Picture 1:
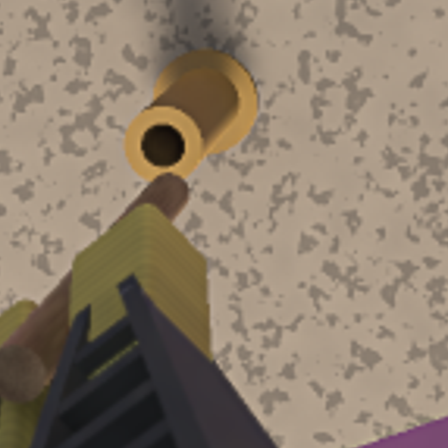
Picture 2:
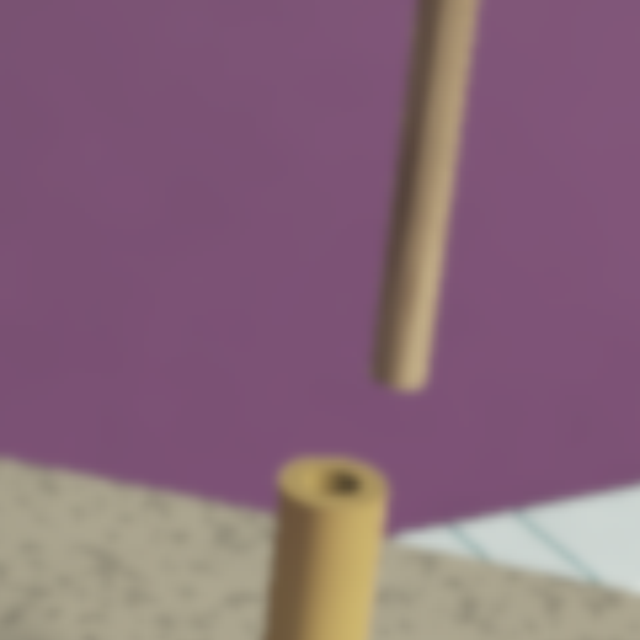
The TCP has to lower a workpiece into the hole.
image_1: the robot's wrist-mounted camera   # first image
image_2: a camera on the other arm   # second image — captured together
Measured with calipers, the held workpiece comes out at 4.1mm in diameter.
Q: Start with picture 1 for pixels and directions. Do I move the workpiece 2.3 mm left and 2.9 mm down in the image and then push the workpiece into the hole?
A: No. That move goes the wrong way. Shift the workpiece 2.3 mm left and 2.9 mm up in the image. Then push it straight in.
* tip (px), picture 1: (168, 193)
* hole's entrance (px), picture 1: (162, 145)
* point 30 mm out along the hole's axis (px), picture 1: (100, 210)
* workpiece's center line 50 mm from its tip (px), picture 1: (44, 340)
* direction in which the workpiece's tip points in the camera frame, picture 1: [0.24, -0.23, 0.94]
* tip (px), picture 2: (396, 376)
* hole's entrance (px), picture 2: (333, 482)
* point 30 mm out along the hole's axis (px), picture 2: (380, 87)
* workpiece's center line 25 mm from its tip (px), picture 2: (441, 35)
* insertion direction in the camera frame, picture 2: [-0.08, 0.79, 0.61]
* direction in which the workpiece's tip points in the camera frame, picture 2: [-0.08, 0.79, 0.61]
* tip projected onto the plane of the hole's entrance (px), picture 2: (382, 487)
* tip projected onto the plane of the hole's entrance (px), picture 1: (184, 174)
